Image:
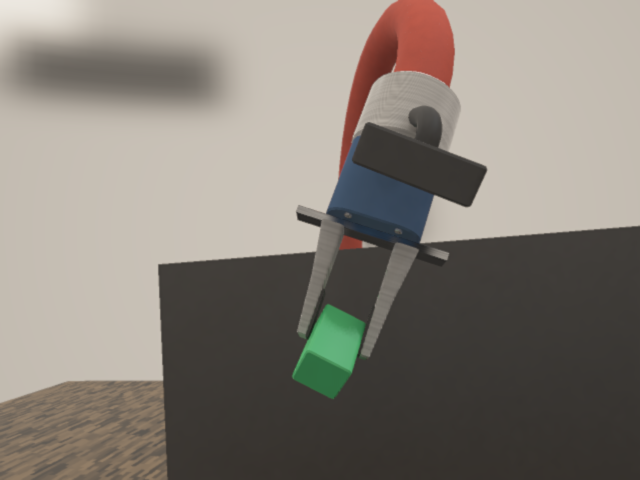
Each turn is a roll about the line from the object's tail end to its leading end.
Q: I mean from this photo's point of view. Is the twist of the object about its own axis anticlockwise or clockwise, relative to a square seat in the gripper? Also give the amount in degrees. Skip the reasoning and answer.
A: clockwise, 10°
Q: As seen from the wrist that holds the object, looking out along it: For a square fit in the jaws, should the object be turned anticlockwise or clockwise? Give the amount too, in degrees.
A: clockwise, 10°
